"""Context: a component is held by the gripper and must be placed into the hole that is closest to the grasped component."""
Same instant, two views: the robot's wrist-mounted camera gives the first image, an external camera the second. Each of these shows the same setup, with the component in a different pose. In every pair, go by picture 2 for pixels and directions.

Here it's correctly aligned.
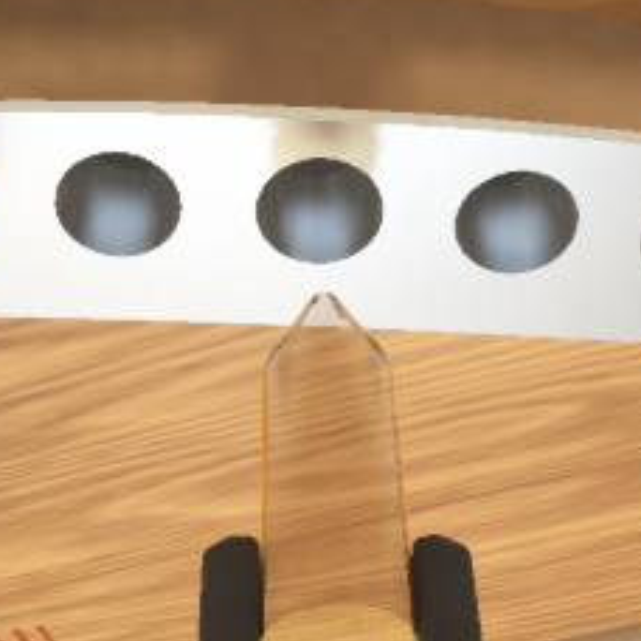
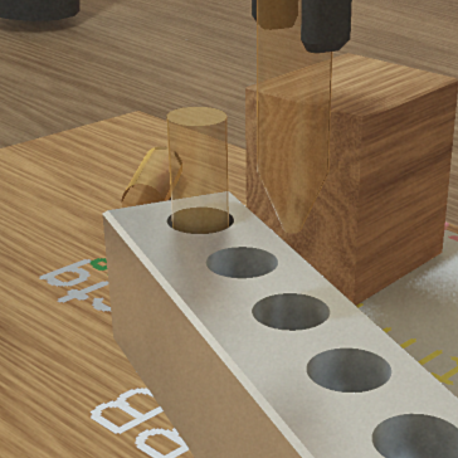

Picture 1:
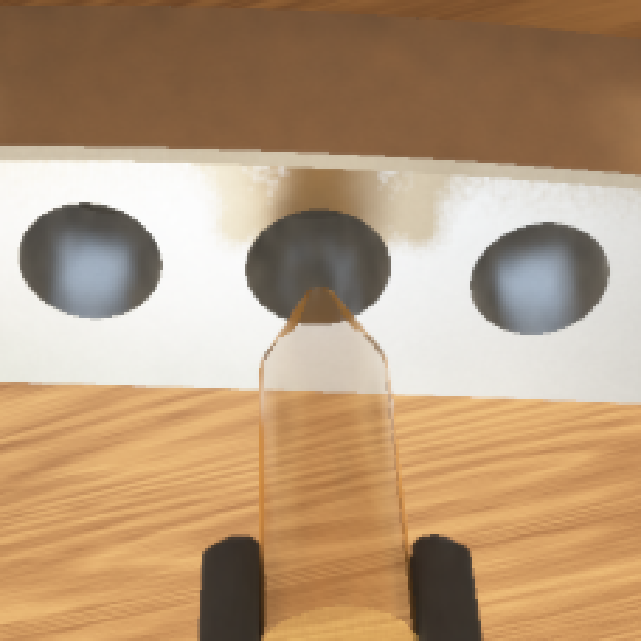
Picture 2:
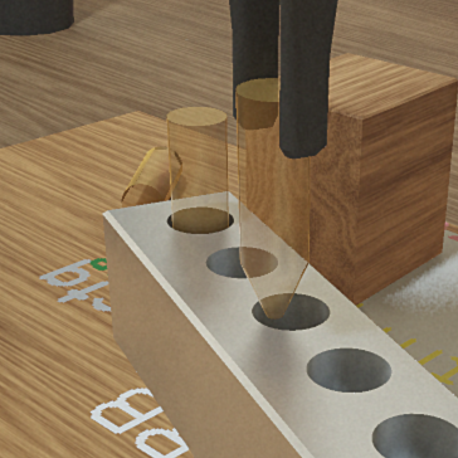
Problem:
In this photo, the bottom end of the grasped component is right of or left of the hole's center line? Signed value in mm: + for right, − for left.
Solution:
-3.4
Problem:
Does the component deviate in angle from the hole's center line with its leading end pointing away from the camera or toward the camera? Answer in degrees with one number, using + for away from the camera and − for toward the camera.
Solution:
1
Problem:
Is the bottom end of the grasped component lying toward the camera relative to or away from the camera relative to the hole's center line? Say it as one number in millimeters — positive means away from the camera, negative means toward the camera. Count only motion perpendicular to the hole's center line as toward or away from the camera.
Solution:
-2.1
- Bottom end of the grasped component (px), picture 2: (274,315)
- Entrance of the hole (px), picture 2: (291,311)
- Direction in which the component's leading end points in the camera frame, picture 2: [-0.02, 0.84, 0.54]
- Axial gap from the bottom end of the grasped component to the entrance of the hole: 0.2 mm

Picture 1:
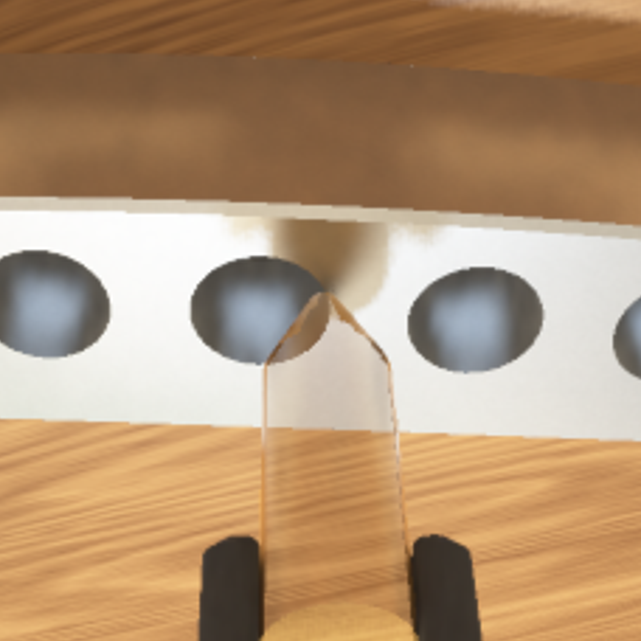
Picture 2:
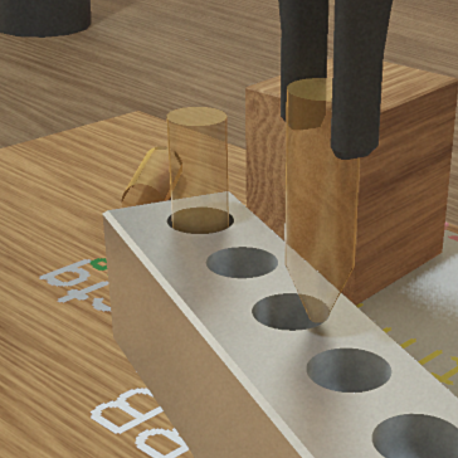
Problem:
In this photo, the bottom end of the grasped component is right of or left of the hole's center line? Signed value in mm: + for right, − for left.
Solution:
5.7
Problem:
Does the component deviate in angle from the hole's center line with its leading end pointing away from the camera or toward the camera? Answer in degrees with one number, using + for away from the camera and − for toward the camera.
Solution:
0
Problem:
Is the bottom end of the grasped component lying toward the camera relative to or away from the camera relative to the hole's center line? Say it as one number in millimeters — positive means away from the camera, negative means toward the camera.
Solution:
-5.3
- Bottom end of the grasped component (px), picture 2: (318,318)
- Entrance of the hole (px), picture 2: (291,311)
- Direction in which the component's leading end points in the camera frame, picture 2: [-0.03, 0.85, 0.53]
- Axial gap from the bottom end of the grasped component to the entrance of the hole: 1.3 mm

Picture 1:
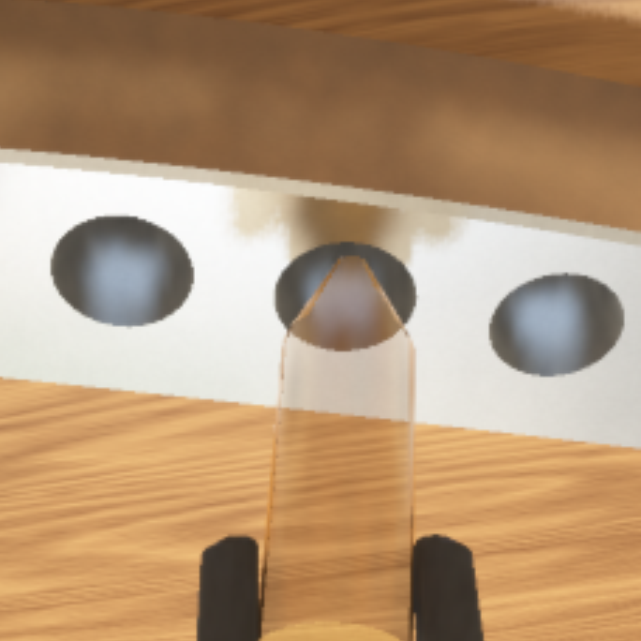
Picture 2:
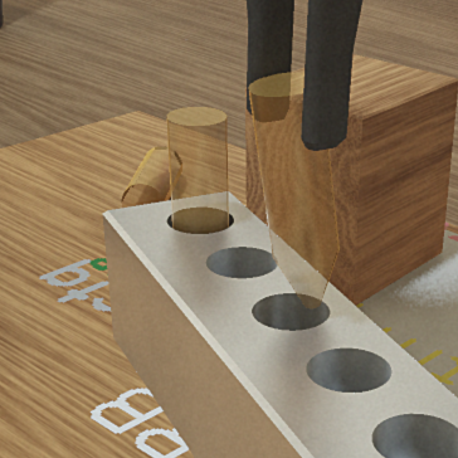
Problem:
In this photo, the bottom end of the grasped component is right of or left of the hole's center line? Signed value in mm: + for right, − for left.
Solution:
4.5
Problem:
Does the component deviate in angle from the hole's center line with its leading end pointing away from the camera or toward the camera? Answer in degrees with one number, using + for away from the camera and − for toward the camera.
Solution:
1
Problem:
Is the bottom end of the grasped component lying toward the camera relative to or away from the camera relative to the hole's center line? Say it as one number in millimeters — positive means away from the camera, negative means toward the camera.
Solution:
2.5
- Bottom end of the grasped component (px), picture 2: (312,304)
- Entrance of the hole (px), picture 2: (291,311)
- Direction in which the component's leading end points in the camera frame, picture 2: [0.10, 0.83, 0.55]
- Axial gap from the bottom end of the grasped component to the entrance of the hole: 0.4 mm

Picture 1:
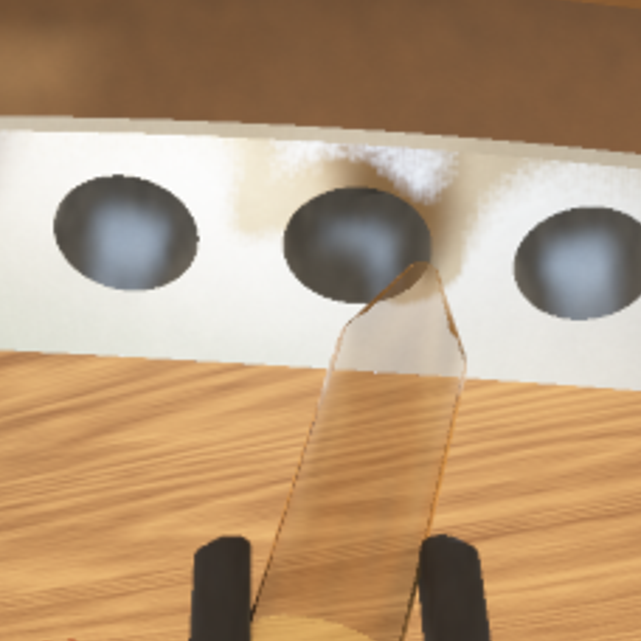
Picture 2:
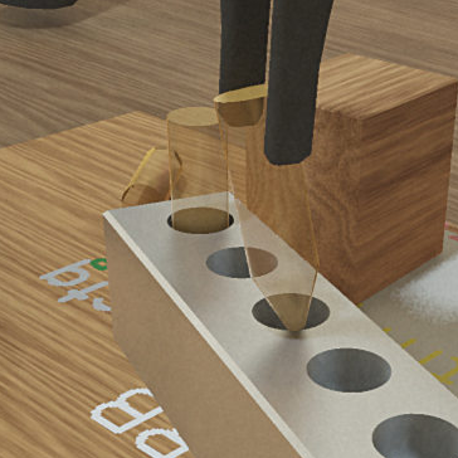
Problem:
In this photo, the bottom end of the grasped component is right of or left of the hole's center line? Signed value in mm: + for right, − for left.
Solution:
1.1
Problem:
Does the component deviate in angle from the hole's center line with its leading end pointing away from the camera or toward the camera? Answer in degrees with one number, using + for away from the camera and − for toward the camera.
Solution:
-7
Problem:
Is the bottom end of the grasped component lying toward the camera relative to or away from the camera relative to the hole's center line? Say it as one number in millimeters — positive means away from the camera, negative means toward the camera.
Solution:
-7.9
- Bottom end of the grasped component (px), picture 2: (296,327)
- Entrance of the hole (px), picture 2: (291,311)
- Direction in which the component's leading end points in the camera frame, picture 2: [0.16, 0.89, 0.42]
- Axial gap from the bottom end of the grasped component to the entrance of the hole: 0.5 mm
